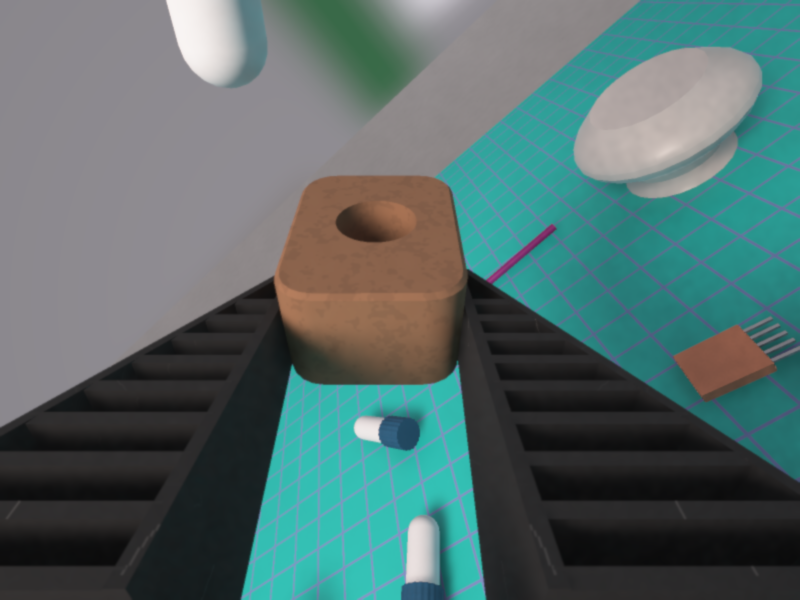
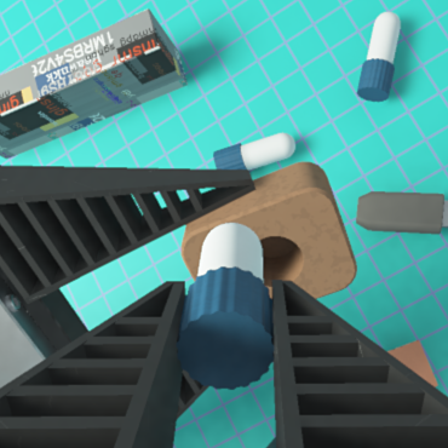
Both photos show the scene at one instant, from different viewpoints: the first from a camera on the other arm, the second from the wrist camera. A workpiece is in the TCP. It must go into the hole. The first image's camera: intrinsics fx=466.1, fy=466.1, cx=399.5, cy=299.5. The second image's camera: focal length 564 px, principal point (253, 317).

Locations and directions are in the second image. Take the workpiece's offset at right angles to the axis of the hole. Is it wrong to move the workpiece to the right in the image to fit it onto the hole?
No

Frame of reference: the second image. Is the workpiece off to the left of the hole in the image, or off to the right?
It's off to the left.

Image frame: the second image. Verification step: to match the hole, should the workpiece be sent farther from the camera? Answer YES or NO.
YES

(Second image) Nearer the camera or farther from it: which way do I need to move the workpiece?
Farther from it.

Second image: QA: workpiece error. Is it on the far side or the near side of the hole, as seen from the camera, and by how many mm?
Near side, 19.1 mm
